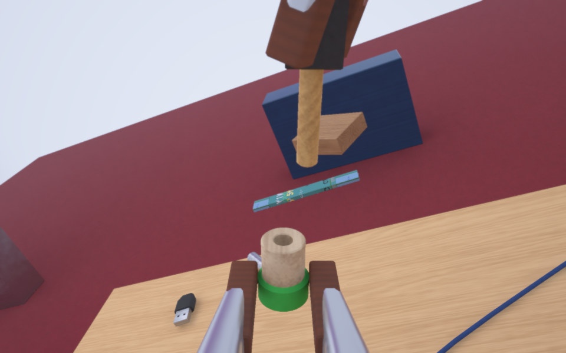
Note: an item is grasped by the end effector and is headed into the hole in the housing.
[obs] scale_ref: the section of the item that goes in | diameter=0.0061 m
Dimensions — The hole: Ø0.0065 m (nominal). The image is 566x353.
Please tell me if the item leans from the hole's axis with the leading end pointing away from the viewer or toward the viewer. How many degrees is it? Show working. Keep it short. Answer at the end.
If it were straight, the item would be seen about 66° from end-on
It's seen about 58° from end-on
Its back end leans 66 - 58 = 8° toward the viewer, so its leading end points away from the viewer
So: away, 8°
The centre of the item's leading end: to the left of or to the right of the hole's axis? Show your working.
Leading end at (306, 162), hole at (283, 239)
Gap along the axis ≈ 29.3 mm
Pushed straight in, it lands at (304, 245)
Its miss has a component of 21.4 px to the right
Scale that way ≈ 3.08 px/mm
Offset = 21.4 / 3.08 = 6.9 mm
So: right
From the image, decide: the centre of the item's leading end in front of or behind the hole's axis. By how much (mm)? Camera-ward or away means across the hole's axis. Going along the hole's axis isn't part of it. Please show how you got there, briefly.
Leading end at (306, 162), hole at (283, 239)
Gap along the axis ≈ 29.3 mm
Pushed straight in, it lands at (304, 245)
Its miss has a component of 5.9 px toward the viewer
Scale that way ≈ 1.81 px/mm
Offset = 5.9 / 1.81 = 3.3 mm
So: in front, 3.3 mm
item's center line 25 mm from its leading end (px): (311, 80)
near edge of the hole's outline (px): (283, 245)
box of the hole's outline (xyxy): [273, 233, 293, 245]
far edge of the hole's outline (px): (283, 233)
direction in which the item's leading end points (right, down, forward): [-0.01, 0.84, 0.54]
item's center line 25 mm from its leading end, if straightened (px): (309, 77)
